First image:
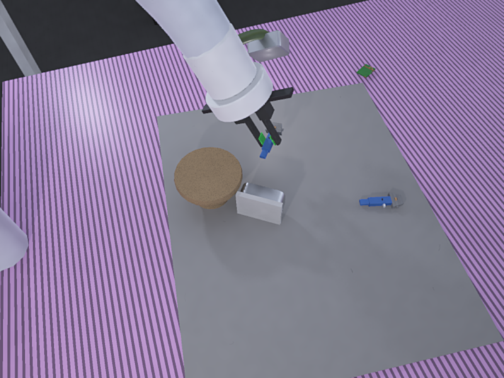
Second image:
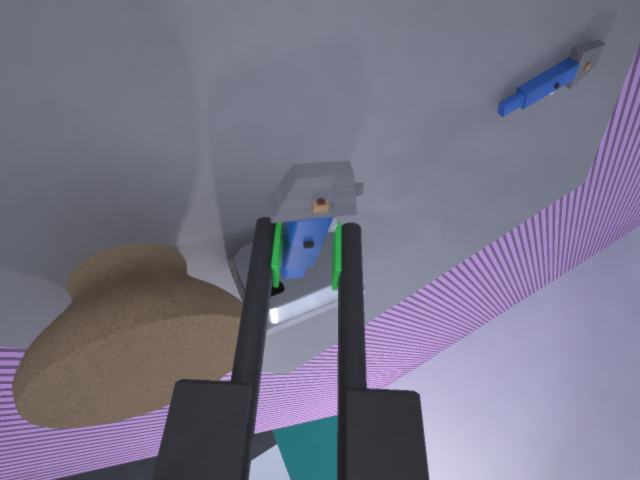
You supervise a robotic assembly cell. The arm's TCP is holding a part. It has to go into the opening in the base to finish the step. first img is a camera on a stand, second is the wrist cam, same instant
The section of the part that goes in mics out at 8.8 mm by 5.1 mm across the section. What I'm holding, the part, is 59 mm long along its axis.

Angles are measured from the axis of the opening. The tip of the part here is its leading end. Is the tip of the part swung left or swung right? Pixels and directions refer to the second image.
It's swung left.
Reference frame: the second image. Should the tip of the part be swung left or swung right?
It should be swung right.
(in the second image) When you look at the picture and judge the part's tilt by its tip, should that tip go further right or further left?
The tip should go further right.
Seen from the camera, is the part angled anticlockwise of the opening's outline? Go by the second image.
No
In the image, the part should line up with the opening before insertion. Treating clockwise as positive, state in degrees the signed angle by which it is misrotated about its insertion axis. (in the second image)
+11°
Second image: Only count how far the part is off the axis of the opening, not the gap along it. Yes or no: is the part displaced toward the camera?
Yes
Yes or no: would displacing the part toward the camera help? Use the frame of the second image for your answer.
No
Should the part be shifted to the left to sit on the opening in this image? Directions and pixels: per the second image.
Yes
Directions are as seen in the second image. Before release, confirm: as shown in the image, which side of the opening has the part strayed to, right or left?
Right
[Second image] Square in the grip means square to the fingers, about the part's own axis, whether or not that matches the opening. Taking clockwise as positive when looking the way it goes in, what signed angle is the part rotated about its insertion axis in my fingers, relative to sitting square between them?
-16°
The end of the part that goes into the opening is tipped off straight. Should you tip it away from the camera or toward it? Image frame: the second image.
toward
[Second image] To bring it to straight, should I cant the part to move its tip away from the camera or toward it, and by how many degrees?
Tip toward the camera, 7°
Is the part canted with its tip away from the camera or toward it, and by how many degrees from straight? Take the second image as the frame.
Tip away from the camera, 7°
